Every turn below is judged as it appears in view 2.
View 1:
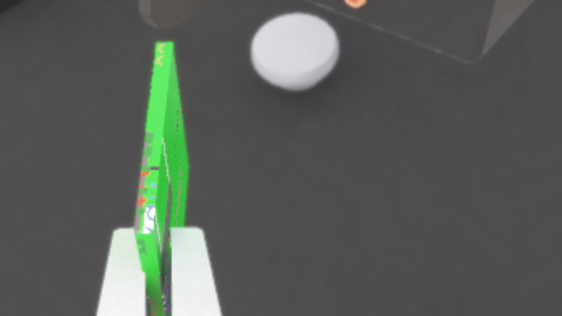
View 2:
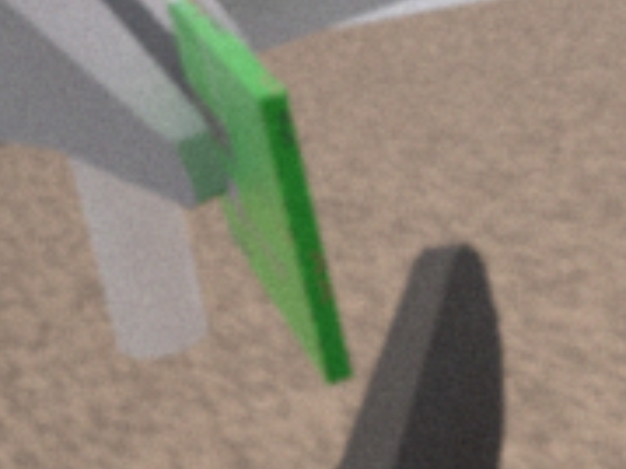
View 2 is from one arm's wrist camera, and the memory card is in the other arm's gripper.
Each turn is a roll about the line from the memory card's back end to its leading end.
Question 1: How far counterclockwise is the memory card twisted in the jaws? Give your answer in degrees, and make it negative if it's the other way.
-6
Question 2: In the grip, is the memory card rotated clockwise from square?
Yes
